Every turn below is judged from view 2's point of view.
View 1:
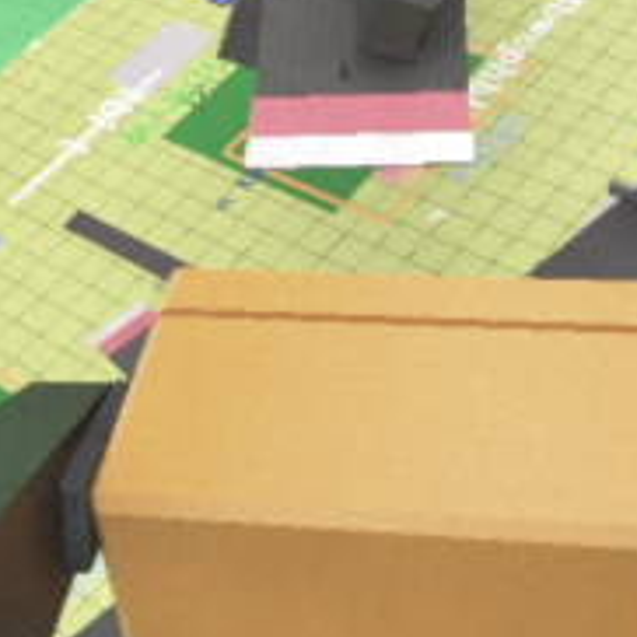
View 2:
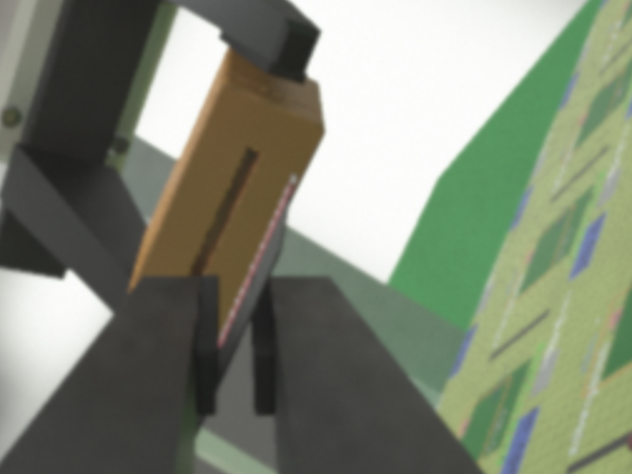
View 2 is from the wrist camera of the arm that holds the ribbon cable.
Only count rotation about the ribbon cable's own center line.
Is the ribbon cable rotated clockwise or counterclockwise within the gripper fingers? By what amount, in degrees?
23 degrees clockwise
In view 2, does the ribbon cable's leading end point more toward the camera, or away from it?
Away
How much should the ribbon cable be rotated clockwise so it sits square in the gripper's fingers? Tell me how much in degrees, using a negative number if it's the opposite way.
-23
